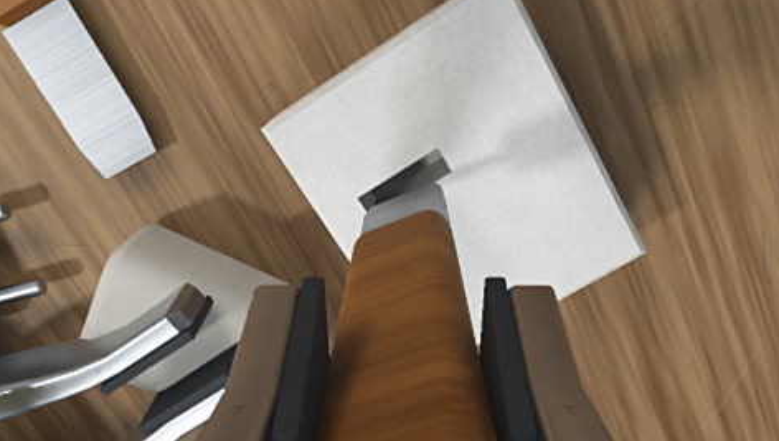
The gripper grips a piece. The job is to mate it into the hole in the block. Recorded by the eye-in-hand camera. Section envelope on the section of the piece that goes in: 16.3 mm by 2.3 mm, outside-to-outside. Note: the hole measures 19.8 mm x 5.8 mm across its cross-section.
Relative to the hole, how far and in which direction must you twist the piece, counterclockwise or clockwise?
Twist it 10° counterclockwise.

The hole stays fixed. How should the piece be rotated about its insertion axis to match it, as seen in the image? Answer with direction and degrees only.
counterclockwise 10 degrees
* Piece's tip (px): (404, 197)

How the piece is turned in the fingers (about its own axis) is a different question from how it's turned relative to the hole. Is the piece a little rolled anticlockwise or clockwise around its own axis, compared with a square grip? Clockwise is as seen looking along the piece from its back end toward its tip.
Anticlockwise
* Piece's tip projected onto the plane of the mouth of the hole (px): (404, 193)

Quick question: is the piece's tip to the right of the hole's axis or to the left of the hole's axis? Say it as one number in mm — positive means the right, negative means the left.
0.0

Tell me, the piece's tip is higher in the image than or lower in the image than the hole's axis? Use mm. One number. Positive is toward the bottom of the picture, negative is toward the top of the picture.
1.7

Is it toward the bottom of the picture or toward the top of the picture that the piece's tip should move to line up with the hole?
Up
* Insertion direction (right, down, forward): [0.00, -0.42, 0.91]
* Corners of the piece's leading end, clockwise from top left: (372, 206), (434, 182), (436, 187), (374, 211)
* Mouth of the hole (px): (404, 185)
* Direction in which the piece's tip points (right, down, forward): [0.00, -0.42, 0.91]

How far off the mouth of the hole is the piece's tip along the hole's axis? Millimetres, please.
Unclear when looking along the axis: probably 0 to 8 mm. A side view would help.
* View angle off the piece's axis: 13°
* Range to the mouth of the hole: 16.6 cm
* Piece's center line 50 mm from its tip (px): (404, 274)
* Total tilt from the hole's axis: 0°
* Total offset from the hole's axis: 1.7 mm
